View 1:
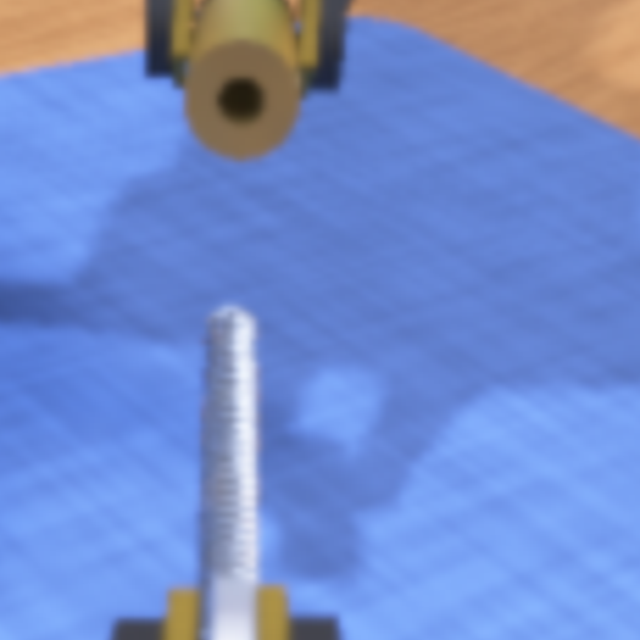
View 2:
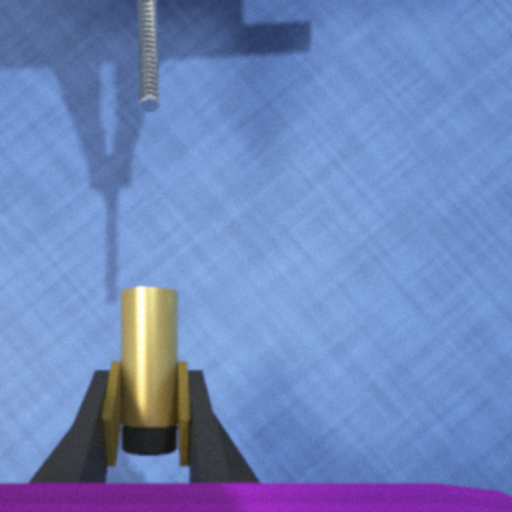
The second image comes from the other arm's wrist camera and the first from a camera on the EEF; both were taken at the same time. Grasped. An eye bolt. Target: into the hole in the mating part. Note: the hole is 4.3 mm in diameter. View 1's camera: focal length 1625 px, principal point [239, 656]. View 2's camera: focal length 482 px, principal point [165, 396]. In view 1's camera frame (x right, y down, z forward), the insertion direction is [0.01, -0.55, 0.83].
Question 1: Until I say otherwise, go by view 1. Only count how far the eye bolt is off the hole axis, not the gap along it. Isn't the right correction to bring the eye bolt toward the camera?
Yes
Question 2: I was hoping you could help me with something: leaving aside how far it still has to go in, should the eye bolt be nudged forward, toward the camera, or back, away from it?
forward
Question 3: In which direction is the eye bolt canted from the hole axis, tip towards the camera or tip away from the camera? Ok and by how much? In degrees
towards, 11.6°
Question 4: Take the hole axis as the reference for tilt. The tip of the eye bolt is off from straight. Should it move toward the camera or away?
away
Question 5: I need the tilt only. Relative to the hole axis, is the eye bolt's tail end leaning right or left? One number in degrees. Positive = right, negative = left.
0.9
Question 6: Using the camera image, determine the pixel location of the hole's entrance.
[241, 101]
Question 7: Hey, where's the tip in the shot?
[230, 328]
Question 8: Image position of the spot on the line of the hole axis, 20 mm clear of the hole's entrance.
[238, 167]
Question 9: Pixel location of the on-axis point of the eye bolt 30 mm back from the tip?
[227, 607]
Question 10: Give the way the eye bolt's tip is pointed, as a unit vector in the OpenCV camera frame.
[0.00, -0.71, 0.71]
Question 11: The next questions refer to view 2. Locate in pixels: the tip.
[149, 105]
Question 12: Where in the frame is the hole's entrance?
[149, 291]
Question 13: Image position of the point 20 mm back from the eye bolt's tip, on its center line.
[147, 15]
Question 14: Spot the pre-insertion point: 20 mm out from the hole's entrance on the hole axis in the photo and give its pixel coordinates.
[149, 181]
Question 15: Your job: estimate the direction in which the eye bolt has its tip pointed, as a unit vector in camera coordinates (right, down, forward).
[0.02, 0.99, -0.14]
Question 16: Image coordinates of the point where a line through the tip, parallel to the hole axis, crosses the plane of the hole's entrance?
[149, 297]
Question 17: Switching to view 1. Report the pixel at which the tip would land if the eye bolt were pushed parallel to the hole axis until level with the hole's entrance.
[237, 176]
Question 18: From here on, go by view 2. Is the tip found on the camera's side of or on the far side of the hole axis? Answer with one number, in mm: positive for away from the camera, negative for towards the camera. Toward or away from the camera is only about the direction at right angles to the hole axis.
6.9
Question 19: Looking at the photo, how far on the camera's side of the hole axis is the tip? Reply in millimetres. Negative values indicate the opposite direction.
-6.9
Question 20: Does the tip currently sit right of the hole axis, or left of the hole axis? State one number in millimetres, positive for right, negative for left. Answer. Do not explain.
0.1
